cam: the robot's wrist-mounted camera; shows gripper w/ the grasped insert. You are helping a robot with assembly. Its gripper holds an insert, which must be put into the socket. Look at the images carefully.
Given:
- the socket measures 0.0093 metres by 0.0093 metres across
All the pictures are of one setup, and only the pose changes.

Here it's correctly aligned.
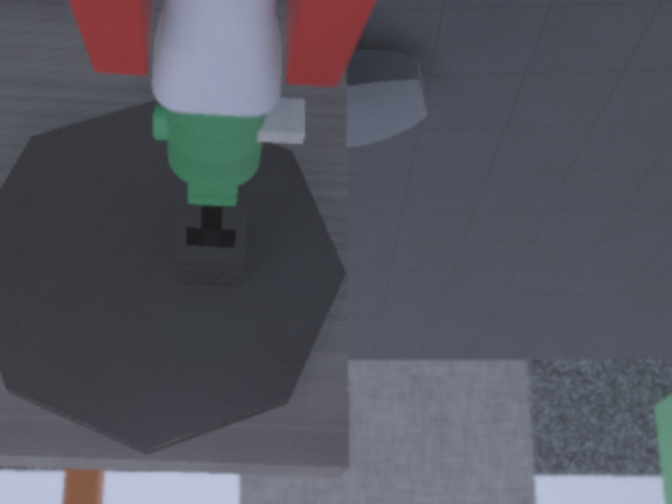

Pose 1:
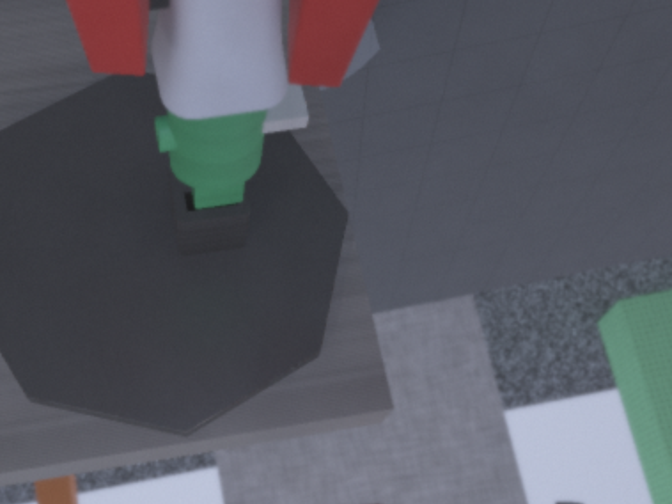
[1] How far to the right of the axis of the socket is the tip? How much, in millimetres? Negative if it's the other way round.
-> 1
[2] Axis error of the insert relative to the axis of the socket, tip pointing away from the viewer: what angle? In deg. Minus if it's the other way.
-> 0
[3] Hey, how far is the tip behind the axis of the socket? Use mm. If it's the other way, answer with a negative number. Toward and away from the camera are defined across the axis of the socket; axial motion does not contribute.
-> -3
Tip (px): [214, 194]
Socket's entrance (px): [208, 185]
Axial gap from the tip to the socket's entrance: 3 mm

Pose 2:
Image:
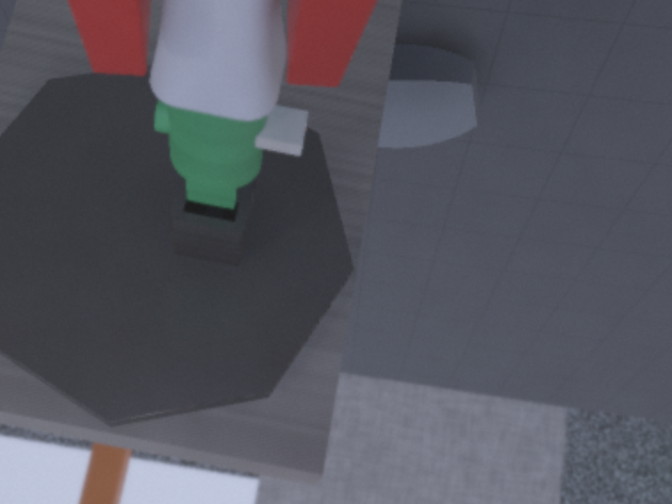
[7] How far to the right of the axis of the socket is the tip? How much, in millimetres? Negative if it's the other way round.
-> 0
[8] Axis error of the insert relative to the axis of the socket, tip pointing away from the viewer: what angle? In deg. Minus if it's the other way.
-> 0
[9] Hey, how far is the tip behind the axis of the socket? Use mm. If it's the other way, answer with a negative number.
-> 0
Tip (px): [214, 193]
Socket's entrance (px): [214, 193]
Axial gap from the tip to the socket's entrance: 1 mm
